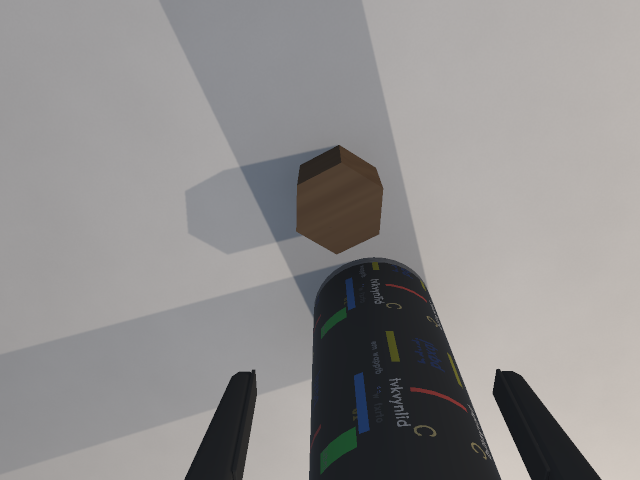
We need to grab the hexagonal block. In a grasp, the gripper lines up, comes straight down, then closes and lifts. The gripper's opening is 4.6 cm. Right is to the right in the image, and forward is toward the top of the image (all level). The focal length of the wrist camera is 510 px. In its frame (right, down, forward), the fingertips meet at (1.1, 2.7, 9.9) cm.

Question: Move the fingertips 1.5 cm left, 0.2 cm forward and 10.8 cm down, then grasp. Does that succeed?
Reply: No
